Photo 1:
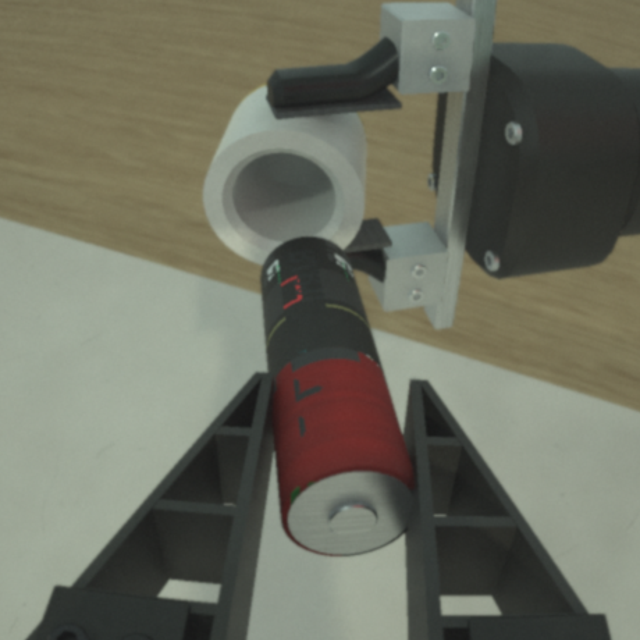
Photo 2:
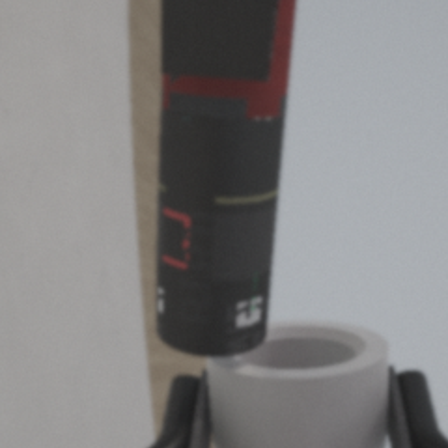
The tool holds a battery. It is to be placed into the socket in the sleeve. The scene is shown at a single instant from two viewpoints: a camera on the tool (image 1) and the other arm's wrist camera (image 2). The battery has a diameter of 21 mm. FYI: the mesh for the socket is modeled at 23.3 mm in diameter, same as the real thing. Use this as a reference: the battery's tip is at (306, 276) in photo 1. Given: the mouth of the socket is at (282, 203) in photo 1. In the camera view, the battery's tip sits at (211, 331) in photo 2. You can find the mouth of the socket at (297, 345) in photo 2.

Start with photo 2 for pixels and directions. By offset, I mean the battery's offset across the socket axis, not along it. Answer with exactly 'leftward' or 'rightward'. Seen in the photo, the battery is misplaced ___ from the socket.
leftward
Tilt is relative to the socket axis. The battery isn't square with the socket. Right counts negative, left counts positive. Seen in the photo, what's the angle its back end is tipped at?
-6°
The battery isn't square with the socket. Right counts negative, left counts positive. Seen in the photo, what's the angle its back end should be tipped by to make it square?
6°
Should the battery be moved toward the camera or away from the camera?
away from the camera
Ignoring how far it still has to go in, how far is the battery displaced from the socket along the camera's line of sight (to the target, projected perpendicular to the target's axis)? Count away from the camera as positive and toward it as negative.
-4.4 mm
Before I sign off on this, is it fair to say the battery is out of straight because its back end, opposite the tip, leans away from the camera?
No
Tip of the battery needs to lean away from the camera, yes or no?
No
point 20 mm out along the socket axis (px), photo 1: (271, 255)
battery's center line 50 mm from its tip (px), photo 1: (334, 425)
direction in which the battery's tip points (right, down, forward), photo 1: [-0.10, -0.58, 0.81]
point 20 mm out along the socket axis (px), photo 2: (294, 245)
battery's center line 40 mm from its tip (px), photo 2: (222, 118)
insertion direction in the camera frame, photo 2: [0.02, 0.96, 0.28]
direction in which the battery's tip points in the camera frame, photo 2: [-0.09, 0.89, 0.44]
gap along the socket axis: 5.1 mm
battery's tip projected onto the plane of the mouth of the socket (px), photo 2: (213, 356)
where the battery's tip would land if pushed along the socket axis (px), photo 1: (308, 263)
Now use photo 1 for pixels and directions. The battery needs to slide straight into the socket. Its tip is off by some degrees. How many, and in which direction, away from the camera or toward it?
9 degrees, away from the camera.
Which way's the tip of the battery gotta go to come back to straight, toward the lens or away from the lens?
Toward
